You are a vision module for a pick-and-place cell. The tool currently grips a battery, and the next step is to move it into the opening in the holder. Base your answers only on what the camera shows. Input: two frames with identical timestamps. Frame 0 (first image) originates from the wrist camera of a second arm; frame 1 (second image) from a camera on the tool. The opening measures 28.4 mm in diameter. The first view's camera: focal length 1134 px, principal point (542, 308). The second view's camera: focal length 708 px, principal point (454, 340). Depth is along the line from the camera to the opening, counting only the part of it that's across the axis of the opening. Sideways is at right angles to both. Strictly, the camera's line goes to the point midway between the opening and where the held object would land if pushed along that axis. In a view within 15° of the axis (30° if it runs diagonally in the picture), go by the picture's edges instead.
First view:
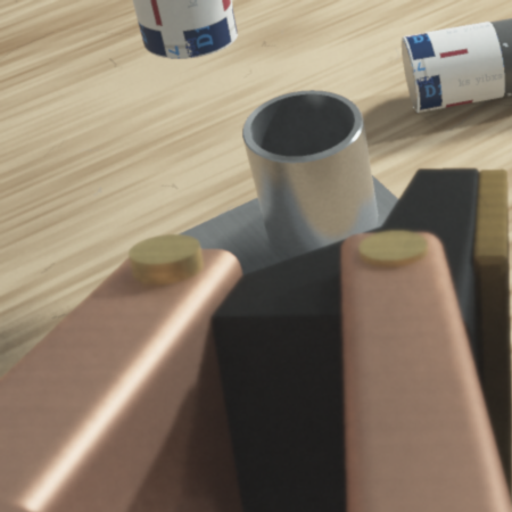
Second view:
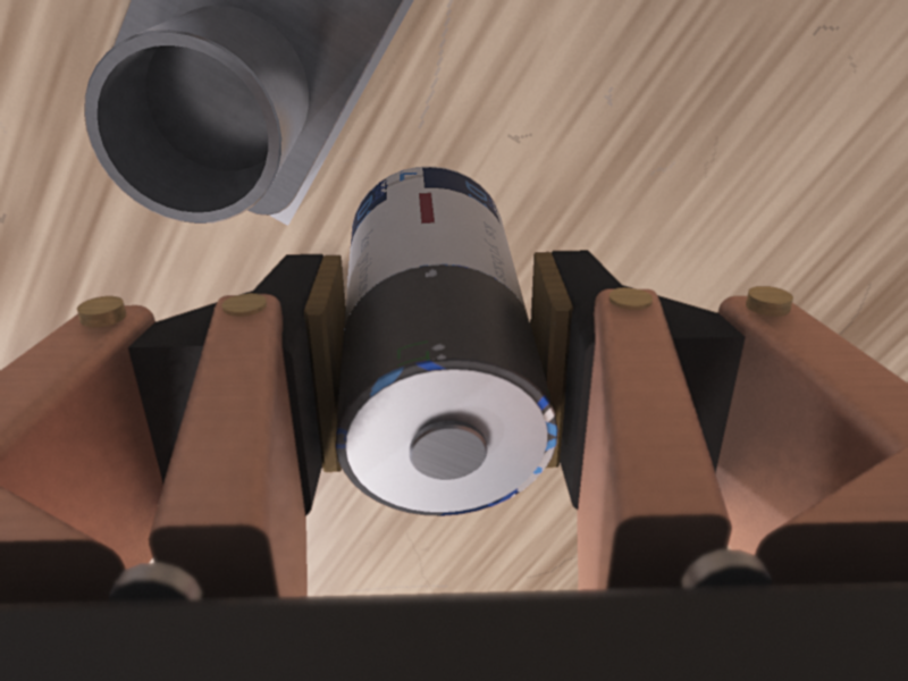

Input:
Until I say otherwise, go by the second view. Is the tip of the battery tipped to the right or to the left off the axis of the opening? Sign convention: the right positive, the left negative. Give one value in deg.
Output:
-5

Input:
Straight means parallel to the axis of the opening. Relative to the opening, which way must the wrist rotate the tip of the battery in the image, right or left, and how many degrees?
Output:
Right, 5 degrees

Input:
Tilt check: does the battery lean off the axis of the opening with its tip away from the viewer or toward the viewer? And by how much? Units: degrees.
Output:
toward, 5°
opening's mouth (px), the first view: (302, 124)
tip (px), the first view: (191, 39)
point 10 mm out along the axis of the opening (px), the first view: (296, 93)
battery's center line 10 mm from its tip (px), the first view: (183, 5)
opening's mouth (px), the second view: (184, 134)
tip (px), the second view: (427, 236)
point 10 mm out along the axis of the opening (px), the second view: (166, 150)
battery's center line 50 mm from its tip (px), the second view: (447, 447)
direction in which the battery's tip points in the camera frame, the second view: [-0.08, -0.61, 0.79]
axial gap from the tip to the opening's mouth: 10 mm
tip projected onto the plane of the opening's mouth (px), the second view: (427, 215)
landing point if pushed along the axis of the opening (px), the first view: (199, 68)
